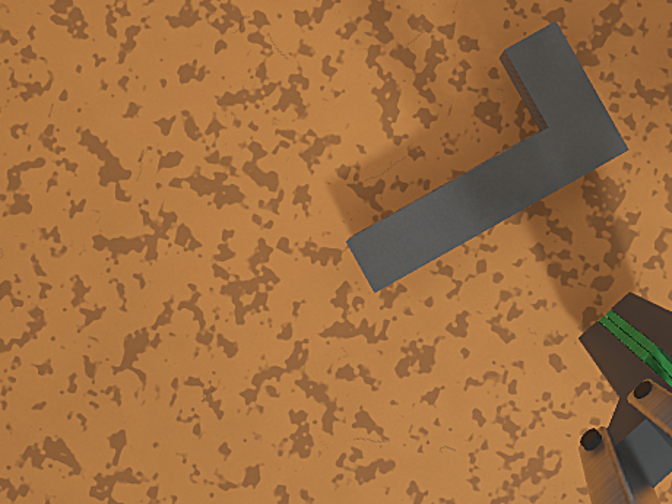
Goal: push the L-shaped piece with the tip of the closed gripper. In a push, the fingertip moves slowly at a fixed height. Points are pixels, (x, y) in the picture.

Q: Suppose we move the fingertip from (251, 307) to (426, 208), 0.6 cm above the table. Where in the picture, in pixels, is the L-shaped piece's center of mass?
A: (499, 166)

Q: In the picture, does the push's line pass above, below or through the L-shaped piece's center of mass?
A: Through it

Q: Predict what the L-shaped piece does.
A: It slides along with almost no turn.
